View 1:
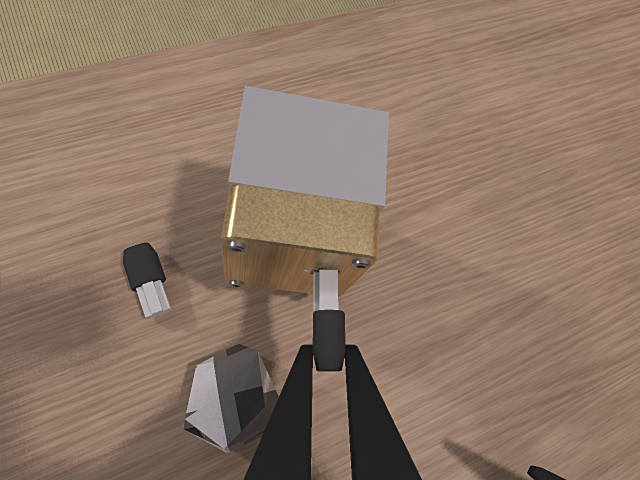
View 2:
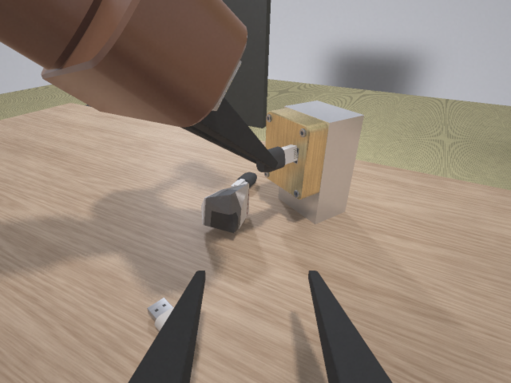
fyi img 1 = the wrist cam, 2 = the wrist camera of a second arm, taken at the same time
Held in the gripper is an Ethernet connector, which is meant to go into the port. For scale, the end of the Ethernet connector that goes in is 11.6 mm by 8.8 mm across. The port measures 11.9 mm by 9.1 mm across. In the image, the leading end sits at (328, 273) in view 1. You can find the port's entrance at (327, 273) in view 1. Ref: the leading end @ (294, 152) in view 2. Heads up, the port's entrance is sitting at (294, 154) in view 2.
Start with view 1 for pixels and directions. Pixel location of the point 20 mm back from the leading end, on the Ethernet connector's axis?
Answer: (328, 327)
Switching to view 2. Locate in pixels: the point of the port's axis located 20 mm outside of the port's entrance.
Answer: (274, 160)
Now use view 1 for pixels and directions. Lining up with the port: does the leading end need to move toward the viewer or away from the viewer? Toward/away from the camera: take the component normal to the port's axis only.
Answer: Away
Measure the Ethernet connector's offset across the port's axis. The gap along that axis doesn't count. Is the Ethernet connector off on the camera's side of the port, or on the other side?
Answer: the camera's side
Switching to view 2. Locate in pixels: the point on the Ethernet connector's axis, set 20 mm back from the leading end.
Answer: (275, 158)
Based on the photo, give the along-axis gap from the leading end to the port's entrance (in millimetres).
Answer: 0.5
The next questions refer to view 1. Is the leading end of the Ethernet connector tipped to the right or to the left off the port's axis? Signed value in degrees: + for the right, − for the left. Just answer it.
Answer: -5
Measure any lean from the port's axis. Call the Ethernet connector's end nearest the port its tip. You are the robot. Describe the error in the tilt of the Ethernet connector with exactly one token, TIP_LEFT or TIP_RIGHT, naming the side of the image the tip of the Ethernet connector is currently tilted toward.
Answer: TIP_LEFT
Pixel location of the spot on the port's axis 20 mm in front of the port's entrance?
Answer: (323, 326)
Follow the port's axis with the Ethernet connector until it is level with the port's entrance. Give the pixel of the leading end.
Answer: (328, 272)
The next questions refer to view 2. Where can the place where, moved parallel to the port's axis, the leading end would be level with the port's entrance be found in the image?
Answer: (294, 152)
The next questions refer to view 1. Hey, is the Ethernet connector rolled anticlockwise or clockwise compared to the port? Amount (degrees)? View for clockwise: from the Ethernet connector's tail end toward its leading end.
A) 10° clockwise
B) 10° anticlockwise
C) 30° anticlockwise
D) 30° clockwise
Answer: B
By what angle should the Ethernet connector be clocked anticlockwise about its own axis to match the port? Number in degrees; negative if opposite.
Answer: -10
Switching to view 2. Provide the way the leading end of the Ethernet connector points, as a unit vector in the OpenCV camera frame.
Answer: [0.78, -0.31, 0.54]
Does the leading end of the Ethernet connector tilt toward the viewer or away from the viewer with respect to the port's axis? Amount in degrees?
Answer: 4° away
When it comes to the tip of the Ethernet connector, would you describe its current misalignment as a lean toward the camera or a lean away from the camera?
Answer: Away
